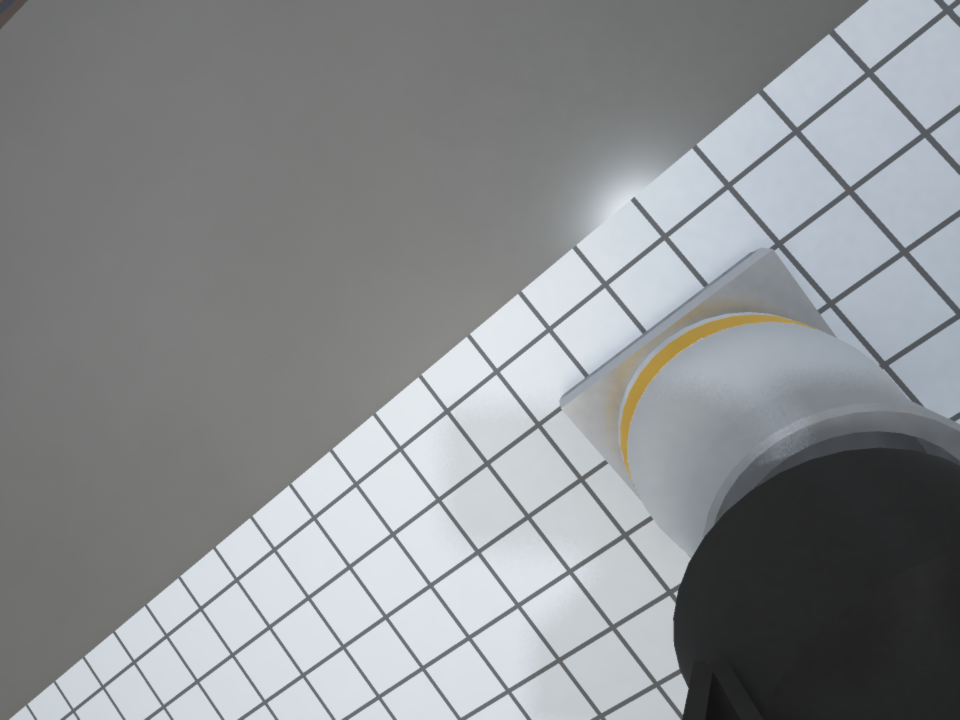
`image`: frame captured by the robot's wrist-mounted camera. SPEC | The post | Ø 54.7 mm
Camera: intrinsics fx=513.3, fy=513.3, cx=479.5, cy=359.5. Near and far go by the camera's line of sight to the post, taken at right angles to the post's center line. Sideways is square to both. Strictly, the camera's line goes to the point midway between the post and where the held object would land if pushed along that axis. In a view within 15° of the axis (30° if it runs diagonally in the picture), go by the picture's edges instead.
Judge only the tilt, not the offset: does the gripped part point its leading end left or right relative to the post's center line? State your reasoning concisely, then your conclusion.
Leading end at [850, 614]
10 mm back along its center line: [899, 662]
If it were straight, that would be at [893, 665]
The difference has a component of 6.7 px right
At about 7.14 px/mm, that's 6.7 / 7.14 = 0.9 mm
Its tail end leans asin(0.9 / 10) = 5° that way, so its leading end points left
So: left
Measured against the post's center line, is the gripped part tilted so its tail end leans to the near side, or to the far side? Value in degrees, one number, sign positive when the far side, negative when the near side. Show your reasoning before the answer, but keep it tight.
If it were straight, the gripped part would be seen about 49° from end-on
It's seen about 49° from end-on
Its tail end leans 49 - 49 = 0°
So: 0
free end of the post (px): [854, 541]
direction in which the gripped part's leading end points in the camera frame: [0.00, -0.21, 0.98]
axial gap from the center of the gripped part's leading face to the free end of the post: 14.0 mm
